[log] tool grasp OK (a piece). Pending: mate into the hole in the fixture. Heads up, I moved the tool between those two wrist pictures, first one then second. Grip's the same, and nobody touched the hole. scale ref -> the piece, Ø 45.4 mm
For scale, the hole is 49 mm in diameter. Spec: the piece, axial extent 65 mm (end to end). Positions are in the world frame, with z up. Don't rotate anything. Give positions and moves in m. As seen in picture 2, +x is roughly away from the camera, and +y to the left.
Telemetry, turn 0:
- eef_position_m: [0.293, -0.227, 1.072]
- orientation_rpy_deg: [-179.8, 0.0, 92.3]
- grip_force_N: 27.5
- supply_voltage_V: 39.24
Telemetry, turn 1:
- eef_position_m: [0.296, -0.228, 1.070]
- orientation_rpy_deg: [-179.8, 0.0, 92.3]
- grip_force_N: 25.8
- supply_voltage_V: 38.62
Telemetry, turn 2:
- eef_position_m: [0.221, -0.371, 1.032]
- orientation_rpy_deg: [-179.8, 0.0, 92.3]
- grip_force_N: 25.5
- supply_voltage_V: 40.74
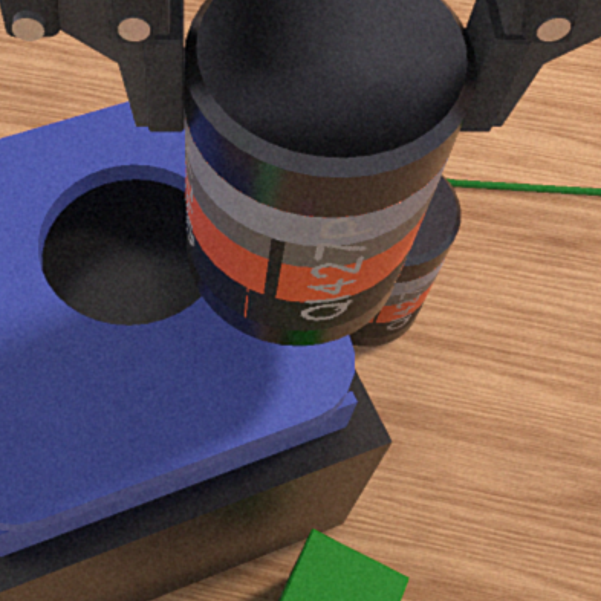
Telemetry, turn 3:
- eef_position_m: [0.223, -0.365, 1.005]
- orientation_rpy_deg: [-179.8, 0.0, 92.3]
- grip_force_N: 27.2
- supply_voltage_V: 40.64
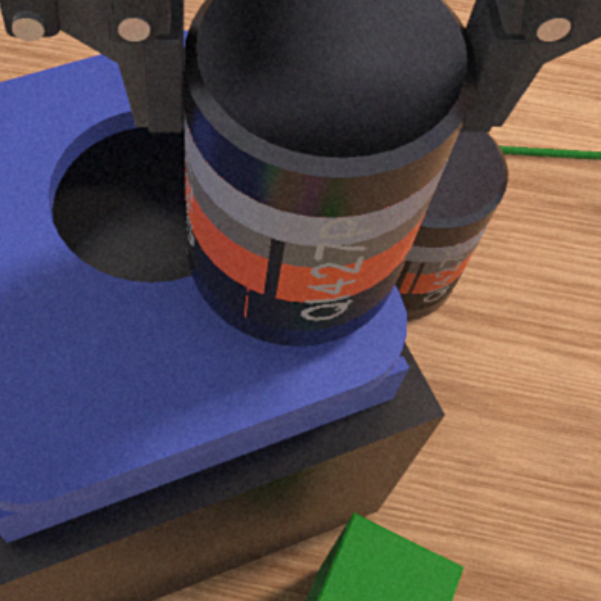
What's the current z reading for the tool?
1.005 m
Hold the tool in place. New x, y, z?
[0.223, -0.365, 1.005]
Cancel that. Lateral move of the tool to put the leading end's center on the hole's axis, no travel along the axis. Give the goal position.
[0.242, -0.334, 1.005]
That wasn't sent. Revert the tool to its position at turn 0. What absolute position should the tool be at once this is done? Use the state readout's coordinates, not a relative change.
[0.293, -0.227, 1.072]
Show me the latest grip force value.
27.2 N
